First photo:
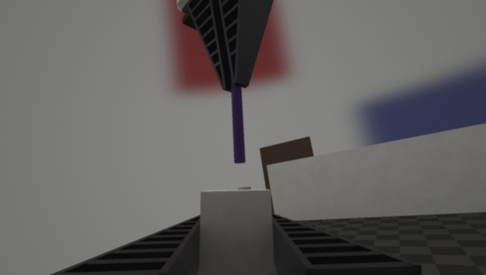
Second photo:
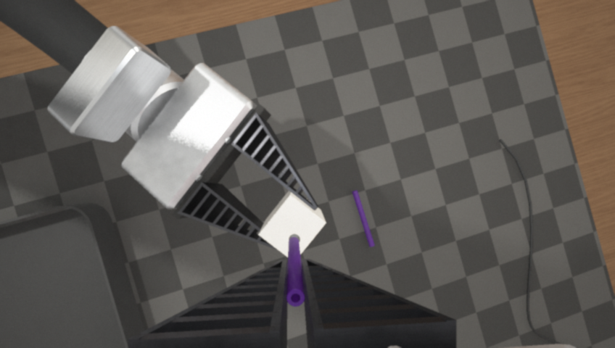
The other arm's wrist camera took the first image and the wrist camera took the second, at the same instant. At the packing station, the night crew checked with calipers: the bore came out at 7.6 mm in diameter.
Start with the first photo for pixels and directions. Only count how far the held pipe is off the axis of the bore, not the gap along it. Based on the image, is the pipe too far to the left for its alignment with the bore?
Yes
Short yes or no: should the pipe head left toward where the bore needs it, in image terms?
No
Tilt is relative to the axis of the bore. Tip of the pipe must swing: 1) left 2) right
1
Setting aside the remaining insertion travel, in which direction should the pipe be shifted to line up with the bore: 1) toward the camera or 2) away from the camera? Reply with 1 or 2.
2
